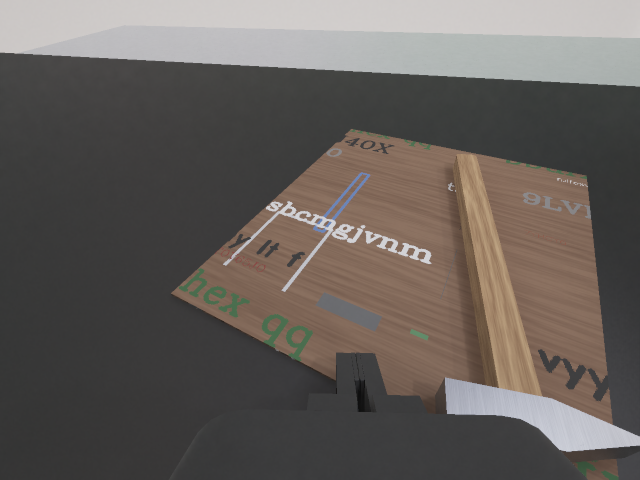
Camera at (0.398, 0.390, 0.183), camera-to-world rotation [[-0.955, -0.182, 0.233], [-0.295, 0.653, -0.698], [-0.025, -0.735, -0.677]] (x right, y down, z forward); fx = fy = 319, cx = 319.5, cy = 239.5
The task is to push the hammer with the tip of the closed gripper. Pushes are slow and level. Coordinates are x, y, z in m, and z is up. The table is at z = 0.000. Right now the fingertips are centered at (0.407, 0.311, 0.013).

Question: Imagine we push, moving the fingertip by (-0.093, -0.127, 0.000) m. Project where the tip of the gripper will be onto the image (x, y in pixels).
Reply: (513, 247)

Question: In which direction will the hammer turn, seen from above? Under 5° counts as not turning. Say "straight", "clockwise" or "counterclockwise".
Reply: clockwise

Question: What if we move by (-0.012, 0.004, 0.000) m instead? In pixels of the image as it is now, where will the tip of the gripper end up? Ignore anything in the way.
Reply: (376, 387)

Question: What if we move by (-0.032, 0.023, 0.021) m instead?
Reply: (419, 421)

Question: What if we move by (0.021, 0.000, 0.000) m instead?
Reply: (318, 362)
